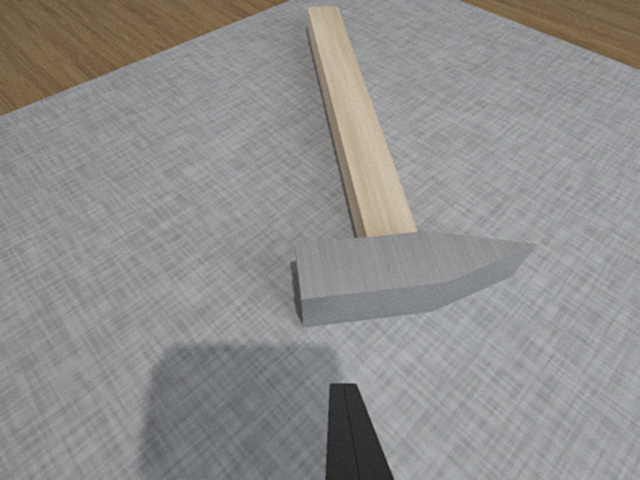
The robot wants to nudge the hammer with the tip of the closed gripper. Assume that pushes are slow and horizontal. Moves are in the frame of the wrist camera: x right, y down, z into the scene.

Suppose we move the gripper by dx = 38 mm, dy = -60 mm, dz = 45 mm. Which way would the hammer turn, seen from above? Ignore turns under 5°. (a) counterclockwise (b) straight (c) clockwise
a
